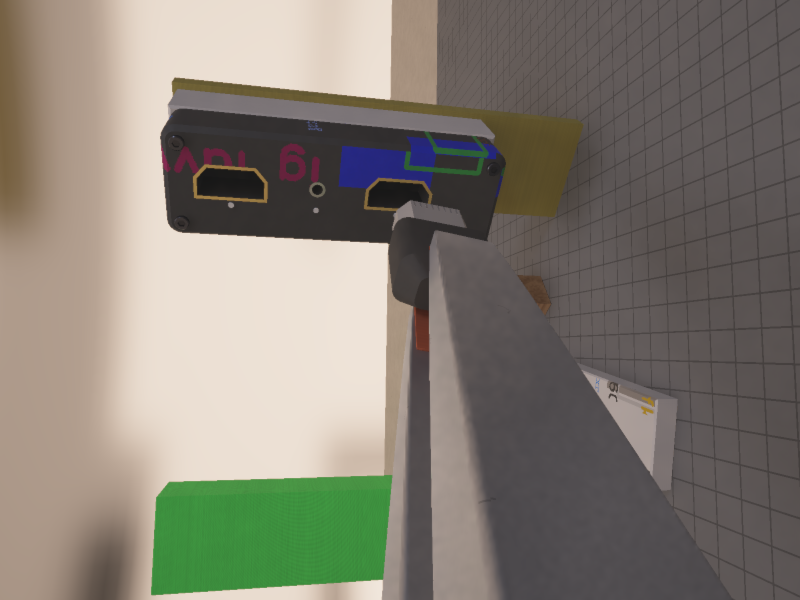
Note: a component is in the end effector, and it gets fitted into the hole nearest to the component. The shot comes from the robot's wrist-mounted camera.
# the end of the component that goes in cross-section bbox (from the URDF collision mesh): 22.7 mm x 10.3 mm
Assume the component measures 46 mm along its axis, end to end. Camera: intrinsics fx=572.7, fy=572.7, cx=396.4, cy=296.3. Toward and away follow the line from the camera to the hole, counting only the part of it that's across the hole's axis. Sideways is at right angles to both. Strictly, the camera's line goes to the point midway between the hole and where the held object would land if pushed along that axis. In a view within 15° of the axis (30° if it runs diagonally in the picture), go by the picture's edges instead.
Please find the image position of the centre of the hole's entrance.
(399, 195)
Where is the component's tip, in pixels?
(430, 219)
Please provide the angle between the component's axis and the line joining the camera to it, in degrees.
27°
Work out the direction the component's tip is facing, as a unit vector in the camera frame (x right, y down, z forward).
[-0.06, -0.55, 0.83]
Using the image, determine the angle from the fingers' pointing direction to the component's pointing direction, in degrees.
4°
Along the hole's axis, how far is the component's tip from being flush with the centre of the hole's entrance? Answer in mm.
33.3 mm
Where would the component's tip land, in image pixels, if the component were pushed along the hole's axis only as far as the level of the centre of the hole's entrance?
(412, 179)
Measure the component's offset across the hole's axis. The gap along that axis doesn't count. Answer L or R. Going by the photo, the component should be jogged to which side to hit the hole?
L
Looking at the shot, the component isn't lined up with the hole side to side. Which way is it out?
Right
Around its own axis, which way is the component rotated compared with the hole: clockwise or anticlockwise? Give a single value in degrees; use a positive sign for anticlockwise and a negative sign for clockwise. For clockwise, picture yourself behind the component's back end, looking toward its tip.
-6
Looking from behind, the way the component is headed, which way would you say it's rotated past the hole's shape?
Clockwise.
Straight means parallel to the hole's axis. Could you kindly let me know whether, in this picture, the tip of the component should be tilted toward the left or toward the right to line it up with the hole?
The tip should be tilted toward the left.
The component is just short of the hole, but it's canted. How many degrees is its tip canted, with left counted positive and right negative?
-4°
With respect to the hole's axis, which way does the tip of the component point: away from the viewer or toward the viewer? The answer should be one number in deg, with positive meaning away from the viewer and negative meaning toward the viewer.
+2
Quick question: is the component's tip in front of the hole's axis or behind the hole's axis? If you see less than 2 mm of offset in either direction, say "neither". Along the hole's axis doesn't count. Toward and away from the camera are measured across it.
In front
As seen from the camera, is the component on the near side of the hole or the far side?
near
